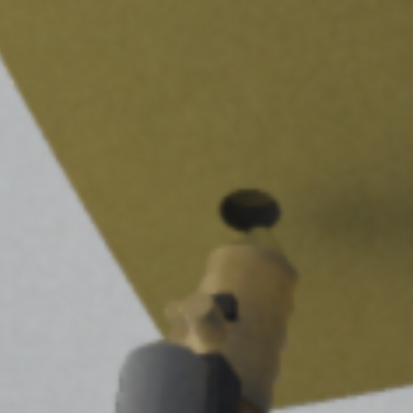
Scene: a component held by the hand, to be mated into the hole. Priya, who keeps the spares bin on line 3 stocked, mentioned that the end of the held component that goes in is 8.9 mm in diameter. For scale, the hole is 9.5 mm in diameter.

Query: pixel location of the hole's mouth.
(249, 211)
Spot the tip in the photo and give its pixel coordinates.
(262, 236)
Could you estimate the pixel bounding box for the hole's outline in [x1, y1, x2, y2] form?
[218, 188, 280, 233]
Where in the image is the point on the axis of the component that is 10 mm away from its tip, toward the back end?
(248, 291)
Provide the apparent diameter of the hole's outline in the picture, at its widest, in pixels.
62
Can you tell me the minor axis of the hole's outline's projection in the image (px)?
45
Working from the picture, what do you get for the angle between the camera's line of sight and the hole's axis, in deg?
43
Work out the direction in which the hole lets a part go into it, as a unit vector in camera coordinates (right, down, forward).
[-0.01, -0.54, 0.84]
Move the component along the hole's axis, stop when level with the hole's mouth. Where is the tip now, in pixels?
(264, 205)
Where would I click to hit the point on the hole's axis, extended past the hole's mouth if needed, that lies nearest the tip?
(247, 242)
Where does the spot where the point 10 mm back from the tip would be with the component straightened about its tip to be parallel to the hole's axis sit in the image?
(260, 286)
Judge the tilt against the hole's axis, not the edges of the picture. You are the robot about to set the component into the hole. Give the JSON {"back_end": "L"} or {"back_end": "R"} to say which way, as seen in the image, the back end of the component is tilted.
{"back_end": "L"}
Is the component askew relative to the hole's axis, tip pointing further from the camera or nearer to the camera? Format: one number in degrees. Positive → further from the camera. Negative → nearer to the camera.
-7
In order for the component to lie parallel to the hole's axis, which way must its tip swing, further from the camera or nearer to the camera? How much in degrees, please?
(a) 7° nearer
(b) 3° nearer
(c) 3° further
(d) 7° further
d
